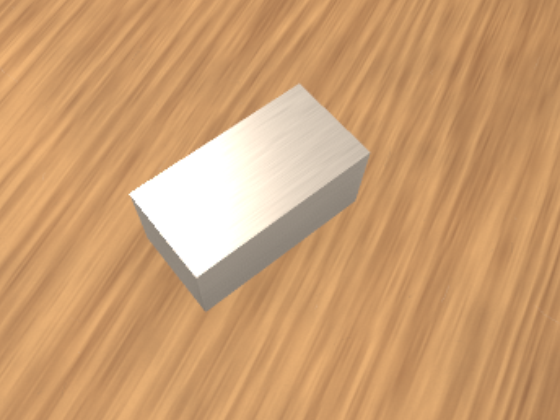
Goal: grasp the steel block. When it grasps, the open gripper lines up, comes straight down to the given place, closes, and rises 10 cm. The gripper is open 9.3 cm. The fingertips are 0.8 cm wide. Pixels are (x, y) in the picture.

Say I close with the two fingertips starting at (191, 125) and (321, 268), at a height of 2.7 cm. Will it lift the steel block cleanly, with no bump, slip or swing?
Yes
